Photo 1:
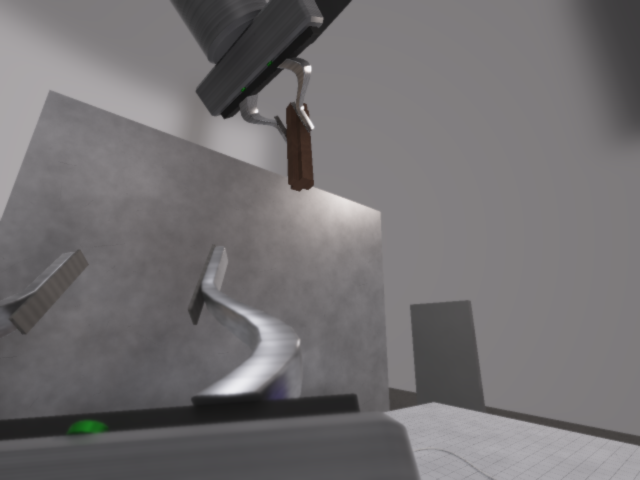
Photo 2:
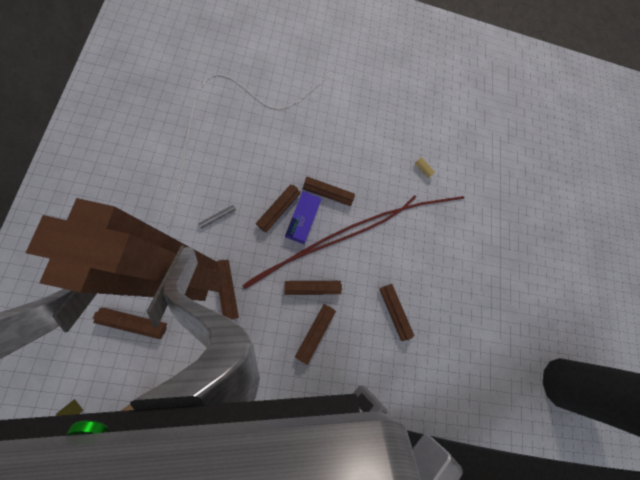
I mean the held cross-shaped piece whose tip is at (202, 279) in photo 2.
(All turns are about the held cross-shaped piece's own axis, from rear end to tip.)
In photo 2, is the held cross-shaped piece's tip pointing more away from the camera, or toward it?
away
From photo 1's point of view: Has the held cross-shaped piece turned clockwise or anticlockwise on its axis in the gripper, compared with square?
anticlockwise
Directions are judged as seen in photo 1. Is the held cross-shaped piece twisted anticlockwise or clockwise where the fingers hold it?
anticlockwise
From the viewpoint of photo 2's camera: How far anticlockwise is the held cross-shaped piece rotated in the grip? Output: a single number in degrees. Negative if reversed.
-15
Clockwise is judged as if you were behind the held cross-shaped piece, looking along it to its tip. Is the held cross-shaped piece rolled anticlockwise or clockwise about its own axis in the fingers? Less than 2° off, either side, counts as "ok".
clockwise
